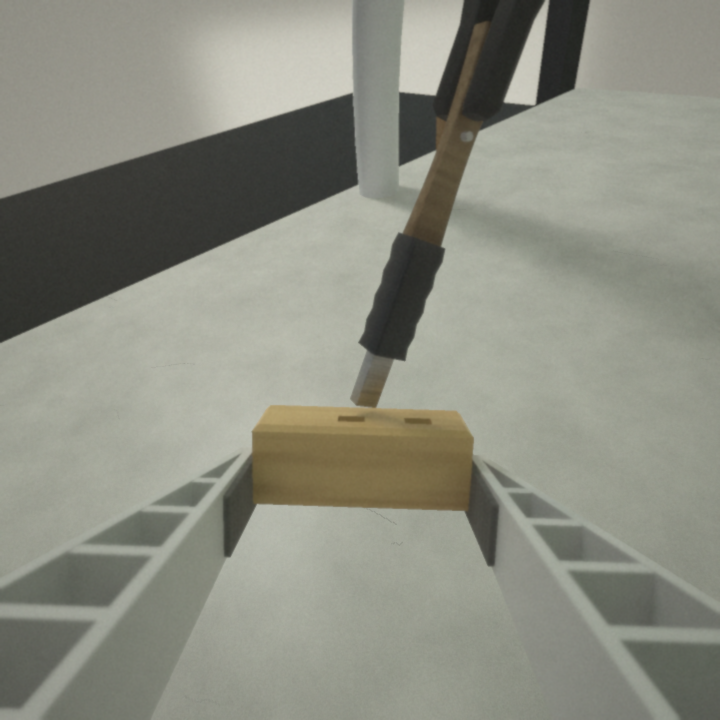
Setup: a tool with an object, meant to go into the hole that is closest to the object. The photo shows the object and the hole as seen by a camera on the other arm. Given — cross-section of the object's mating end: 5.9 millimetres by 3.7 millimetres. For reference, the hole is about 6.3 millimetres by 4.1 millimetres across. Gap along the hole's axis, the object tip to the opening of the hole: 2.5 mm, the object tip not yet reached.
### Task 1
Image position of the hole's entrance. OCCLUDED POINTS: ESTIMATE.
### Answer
(351, 418)

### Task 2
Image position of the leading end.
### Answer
(362, 403)

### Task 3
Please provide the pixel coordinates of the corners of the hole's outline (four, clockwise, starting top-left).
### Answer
(338, 415), (364, 416), (364, 422), (337, 421)

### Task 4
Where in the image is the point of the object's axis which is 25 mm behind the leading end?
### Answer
(397, 306)

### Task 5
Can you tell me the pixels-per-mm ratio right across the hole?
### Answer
4.3

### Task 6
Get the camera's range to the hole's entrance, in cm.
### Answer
11.4 cm

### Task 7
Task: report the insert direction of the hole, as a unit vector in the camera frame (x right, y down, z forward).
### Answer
[-0.03, 0.98, 0.21]

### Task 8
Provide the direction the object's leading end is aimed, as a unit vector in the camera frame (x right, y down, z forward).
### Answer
[-0.32, 0.91, 0.25]

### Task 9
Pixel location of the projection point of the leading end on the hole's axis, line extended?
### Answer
(351, 408)

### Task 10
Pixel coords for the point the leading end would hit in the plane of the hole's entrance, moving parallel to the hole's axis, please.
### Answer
(362, 413)

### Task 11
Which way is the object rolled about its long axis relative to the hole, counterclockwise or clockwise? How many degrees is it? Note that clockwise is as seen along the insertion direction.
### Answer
28° counterclockwise

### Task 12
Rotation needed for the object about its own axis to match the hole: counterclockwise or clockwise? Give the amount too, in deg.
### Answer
28° clockwise

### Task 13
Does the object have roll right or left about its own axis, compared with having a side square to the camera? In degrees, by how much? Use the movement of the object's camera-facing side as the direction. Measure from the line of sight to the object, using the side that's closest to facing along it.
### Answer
34° right

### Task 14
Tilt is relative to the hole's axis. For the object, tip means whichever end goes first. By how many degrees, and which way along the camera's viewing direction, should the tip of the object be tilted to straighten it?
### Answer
3° toward the camera

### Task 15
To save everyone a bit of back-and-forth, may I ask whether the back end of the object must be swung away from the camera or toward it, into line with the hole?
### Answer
Away

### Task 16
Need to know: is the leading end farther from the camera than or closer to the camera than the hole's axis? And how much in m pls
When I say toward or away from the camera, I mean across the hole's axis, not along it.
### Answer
0.0040 m farther

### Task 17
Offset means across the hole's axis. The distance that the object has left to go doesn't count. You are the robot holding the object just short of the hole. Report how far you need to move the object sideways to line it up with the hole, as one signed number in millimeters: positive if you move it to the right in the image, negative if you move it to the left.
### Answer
-2.7 mm

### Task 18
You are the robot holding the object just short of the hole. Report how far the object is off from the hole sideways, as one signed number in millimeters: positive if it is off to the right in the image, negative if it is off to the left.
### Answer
+2.7 mm

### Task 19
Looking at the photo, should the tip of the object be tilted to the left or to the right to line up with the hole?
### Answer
To the right.

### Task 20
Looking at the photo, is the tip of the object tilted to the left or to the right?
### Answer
To the left.
